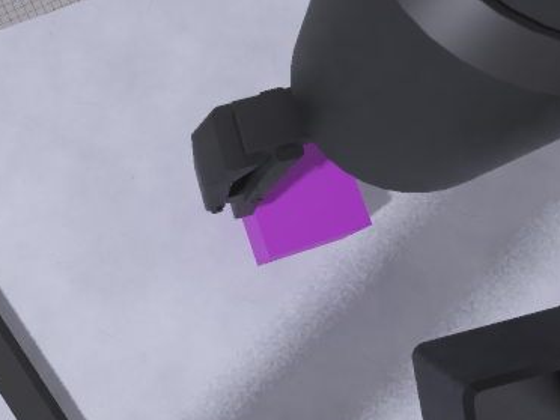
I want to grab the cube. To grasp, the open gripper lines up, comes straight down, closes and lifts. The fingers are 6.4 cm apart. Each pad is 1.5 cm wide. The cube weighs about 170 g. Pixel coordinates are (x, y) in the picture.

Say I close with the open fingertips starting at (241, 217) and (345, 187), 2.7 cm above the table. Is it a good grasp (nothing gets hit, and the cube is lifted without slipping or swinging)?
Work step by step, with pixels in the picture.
Way in: clear.
The fingers overlap it by 2.9 cm from their tips.
Width at the pads: 5.6 cm
Once gripped, the pads press on it head-on.
Weight: about 170 g
Center of mass: (293, 202), 0.1 cm horizontally from the middle of where it's gripped
The pads can hold that.
Answer: Yes
